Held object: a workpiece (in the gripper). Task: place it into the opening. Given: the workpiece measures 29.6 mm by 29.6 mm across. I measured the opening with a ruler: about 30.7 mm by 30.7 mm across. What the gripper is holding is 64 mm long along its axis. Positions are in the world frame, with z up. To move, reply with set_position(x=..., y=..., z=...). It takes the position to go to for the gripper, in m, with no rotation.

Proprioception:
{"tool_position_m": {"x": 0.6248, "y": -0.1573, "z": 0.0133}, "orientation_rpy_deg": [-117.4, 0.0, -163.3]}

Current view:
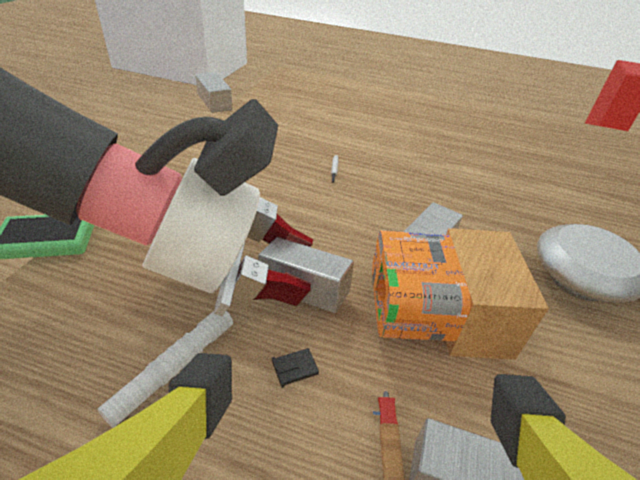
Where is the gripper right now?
{"x": 0.6248, "y": -0.1573, "z": 0.0133}
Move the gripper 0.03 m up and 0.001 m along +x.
set_position(x=0.6258, y=-0.1573, z=0.0433)
